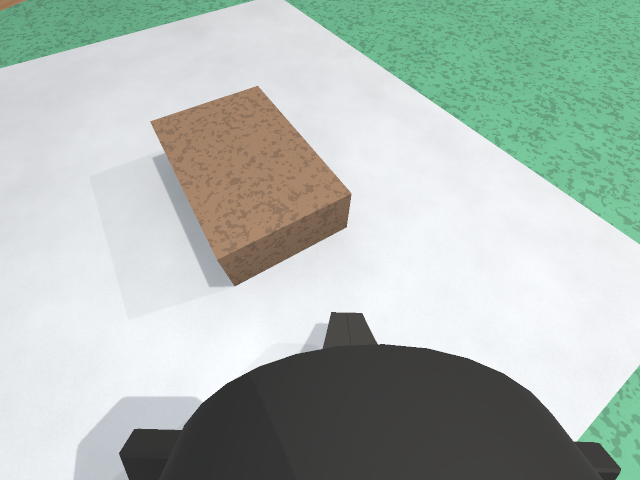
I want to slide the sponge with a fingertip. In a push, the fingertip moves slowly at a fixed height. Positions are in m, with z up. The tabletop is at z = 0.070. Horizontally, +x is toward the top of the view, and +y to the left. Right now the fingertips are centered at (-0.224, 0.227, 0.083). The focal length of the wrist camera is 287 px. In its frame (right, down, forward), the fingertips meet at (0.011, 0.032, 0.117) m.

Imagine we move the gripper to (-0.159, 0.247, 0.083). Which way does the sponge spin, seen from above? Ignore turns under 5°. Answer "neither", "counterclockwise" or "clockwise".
counterclockwise

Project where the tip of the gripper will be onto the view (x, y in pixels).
(302, 194)

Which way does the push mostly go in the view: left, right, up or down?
up

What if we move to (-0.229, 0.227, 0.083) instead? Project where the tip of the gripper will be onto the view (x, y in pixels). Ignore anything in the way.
(346, 329)

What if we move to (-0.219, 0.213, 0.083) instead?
(380, 306)

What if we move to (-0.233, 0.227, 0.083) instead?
(347, 340)

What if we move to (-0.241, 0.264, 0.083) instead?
(250, 363)
